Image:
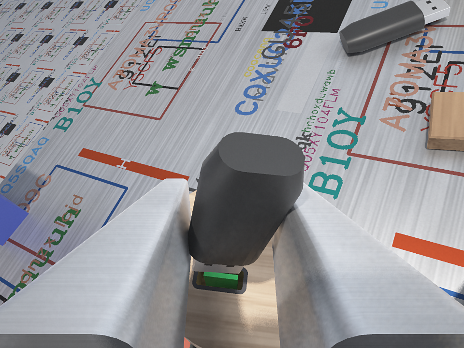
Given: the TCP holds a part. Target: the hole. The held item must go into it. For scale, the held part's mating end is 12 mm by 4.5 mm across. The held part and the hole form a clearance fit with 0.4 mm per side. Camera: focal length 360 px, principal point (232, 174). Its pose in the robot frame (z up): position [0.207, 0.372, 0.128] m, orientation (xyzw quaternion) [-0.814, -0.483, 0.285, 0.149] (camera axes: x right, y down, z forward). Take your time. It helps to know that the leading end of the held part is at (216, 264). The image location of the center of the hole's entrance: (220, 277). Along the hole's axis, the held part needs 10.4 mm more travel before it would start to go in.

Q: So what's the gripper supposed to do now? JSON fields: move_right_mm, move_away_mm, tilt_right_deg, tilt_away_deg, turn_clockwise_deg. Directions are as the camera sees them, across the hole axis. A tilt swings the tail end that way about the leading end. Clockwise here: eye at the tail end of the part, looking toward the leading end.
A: {"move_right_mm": 0.5, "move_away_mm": -0.8, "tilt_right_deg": -11, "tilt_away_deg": -2, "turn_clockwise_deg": 7}

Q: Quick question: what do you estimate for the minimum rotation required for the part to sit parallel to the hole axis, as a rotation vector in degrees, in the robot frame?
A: [11, -1, -2]

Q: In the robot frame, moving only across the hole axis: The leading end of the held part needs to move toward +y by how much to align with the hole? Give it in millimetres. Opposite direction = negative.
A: 0

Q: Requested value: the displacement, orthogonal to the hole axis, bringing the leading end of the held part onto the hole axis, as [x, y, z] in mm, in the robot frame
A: [0.9, 0.3, -0.2]

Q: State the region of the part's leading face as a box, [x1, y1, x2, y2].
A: [192, 254, 239, 274]

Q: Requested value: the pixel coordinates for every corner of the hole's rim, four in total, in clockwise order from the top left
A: (199, 265), (244, 271), (242, 290), (195, 284)

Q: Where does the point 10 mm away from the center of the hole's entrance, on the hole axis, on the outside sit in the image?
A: (218, 267)

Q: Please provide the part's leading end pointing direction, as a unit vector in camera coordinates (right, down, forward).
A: [-0.18, 0.55, 0.81]

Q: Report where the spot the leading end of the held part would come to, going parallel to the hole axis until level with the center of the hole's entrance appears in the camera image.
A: (217, 275)
